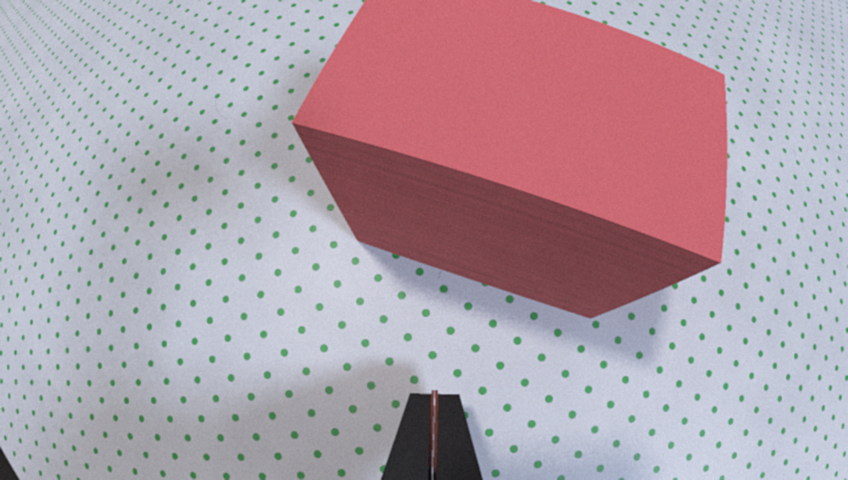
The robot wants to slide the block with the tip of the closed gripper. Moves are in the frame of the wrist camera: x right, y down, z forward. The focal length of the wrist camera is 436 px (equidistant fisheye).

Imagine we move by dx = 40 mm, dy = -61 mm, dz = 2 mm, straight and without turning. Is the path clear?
No.

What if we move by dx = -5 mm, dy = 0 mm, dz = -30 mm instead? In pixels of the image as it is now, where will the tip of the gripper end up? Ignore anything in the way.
(416, 456)

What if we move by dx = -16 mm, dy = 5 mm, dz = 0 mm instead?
(380, 424)

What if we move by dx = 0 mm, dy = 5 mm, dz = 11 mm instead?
(433, 412)

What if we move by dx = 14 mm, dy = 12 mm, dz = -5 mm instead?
(480, 451)

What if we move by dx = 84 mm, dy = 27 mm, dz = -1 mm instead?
(672, 462)
